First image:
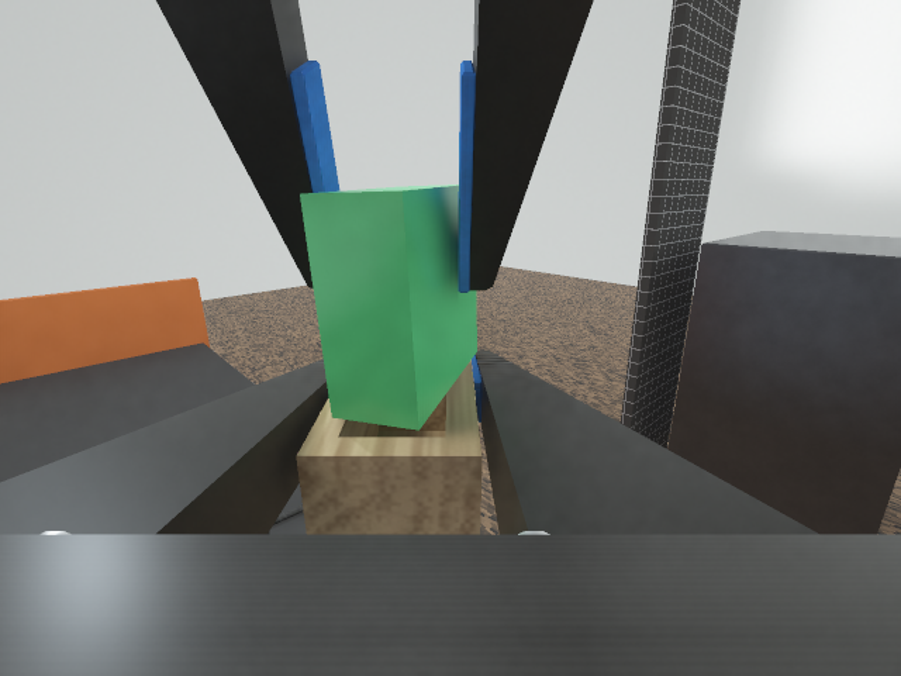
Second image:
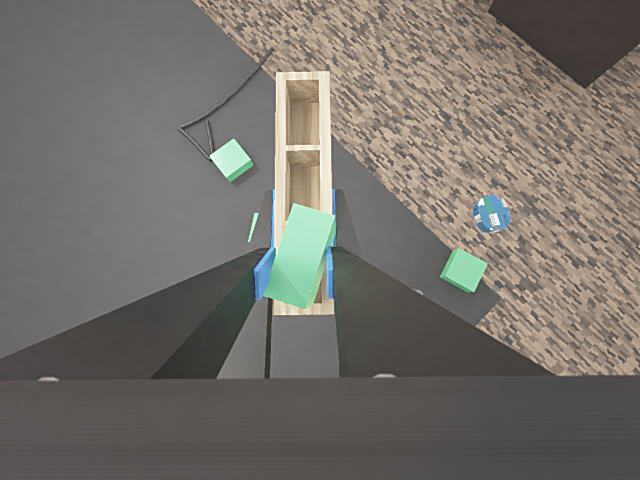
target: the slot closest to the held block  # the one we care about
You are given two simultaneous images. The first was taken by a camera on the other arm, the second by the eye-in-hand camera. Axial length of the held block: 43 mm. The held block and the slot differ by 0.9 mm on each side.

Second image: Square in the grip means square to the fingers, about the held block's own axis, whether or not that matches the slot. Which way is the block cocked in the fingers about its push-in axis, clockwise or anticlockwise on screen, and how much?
clockwise, 18°
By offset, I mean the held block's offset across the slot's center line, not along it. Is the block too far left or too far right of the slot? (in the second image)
right
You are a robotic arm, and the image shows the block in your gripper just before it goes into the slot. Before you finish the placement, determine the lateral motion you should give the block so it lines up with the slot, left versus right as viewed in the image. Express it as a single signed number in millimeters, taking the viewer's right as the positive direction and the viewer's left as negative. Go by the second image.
-3 mm
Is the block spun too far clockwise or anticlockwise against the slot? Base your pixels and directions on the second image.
clockwise
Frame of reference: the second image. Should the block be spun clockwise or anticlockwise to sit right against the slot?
anticlockwise
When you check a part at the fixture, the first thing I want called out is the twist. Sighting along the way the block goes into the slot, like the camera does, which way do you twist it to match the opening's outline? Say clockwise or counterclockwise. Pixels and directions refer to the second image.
counterclockwise
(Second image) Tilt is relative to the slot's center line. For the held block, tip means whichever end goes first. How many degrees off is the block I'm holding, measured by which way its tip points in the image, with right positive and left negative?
2°
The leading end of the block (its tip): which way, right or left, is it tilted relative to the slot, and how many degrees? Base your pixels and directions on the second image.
Right, 2°
